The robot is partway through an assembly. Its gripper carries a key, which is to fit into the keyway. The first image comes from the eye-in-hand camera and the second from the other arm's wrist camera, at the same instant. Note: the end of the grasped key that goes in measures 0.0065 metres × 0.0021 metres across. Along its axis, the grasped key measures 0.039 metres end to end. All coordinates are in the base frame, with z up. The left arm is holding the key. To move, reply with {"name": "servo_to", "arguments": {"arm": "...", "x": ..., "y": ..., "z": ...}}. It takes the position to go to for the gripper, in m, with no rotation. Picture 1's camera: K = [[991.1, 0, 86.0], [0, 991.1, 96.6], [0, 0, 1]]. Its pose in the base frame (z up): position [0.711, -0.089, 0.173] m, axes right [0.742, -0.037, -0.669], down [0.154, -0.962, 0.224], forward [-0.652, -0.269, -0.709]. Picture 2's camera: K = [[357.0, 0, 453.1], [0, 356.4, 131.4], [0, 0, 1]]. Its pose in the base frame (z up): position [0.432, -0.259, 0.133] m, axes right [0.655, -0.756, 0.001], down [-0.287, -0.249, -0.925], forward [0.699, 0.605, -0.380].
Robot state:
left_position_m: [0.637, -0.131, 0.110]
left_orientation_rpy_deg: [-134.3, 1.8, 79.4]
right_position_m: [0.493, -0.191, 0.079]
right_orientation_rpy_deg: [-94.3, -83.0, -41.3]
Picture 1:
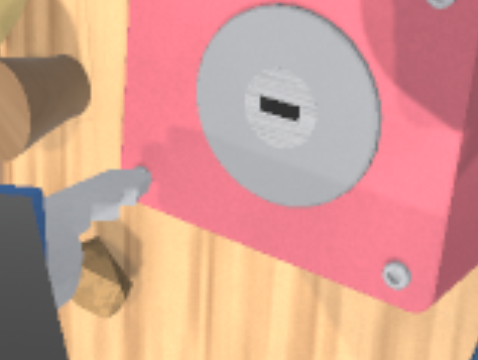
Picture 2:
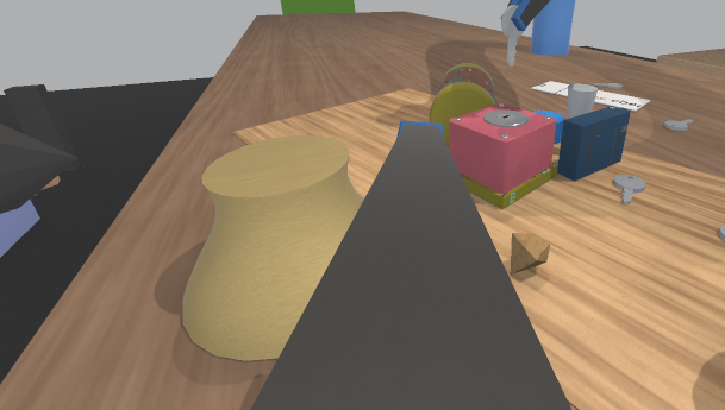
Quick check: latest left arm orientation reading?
[-134.3, 1.8, 79.4]

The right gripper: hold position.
{"name": "servo_to", "arguments": {"arm": "right", "x": 0.493, "y": -0.191, "z": 0.079}}

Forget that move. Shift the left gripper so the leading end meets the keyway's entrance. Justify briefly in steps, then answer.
Now at [0.637, -0.131, 0.110]
Move by [-0.002, 0.000, -0.036]
x: 0.637 - 0.002 = 0.635
y: -0.131 + 0.000 = -0.131
z: 0.110 - 0.036 = 0.074
So: {"name": "servo_to", "arguments": {"arm": "left", "x": 0.635, "y": -0.131, "z": 0.074}}
